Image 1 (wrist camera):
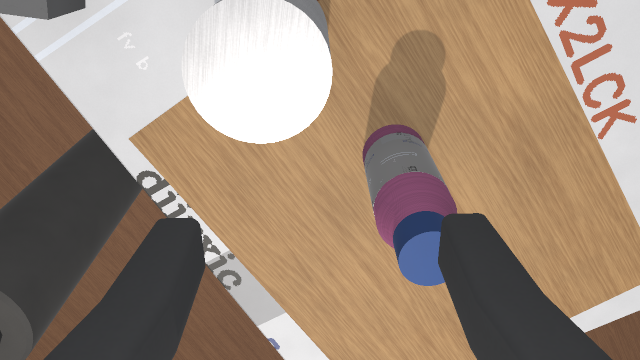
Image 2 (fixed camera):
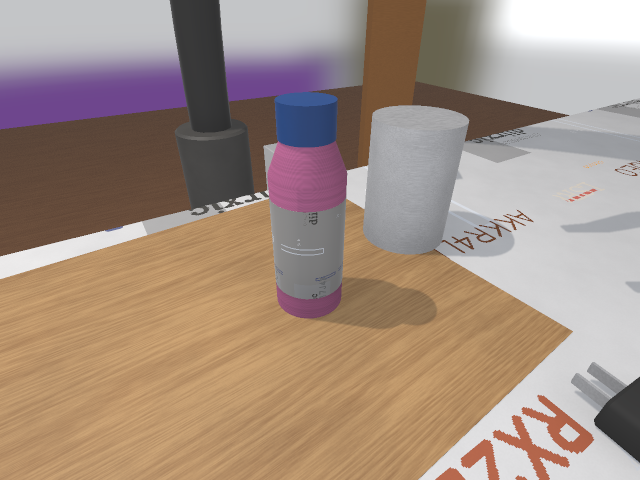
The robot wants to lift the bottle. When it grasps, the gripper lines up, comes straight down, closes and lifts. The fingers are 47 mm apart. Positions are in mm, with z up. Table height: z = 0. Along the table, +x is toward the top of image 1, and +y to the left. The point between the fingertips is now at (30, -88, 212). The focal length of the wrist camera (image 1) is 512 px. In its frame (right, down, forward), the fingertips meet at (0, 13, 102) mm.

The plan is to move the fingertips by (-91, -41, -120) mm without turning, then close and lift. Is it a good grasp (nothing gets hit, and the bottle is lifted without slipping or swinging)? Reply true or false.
false
